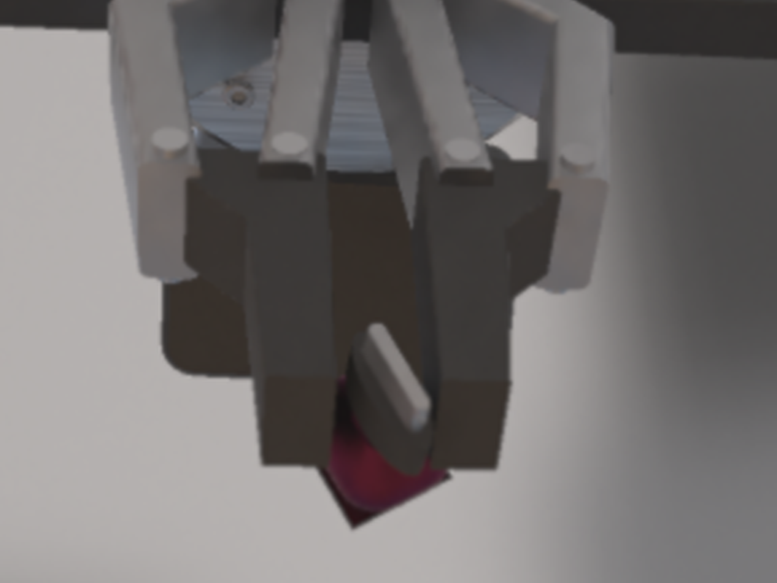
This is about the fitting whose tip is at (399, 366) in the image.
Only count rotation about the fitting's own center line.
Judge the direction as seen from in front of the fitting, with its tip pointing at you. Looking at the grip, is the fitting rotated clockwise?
No
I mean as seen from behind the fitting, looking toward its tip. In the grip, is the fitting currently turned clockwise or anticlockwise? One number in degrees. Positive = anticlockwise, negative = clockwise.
-29
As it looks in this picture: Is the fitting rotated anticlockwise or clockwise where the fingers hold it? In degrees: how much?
Anticlockwise, 29°
